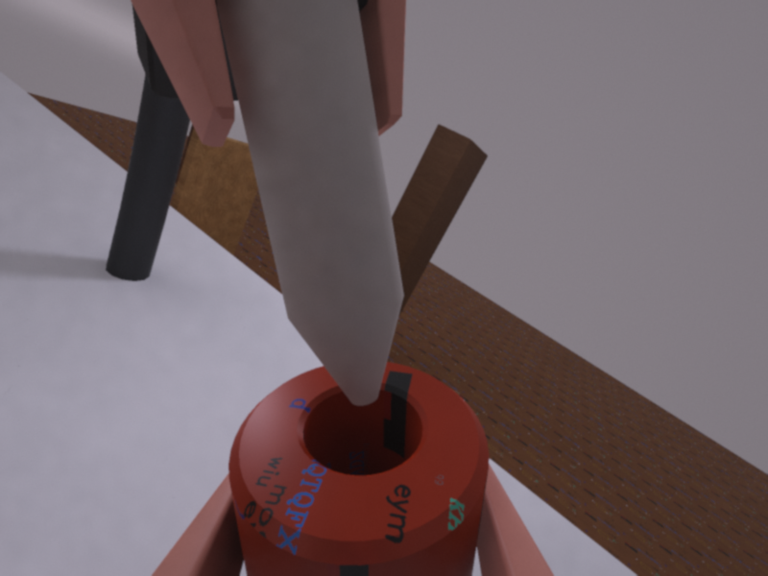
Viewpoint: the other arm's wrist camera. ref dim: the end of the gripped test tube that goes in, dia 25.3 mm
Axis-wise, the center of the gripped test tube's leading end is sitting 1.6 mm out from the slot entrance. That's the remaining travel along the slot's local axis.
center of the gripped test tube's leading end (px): [364, 398]
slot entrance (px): [363, 421]
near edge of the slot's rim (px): [363, 470]
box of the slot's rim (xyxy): [302, 384, 422, 470]
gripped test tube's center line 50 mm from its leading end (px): [322, 176]
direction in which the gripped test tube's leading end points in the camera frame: [0.16, 0.97, 0.21]
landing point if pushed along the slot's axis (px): [364, 403]

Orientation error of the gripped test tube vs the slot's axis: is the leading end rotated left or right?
right

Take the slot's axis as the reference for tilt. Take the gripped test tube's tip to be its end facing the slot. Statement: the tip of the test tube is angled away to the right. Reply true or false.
true

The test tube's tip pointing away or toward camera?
toward

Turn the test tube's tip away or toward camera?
away

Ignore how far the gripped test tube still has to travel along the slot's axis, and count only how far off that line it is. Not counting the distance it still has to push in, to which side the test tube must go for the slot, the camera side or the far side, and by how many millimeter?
To the camera side, 5.7 mm.

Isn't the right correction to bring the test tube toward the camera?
Yes
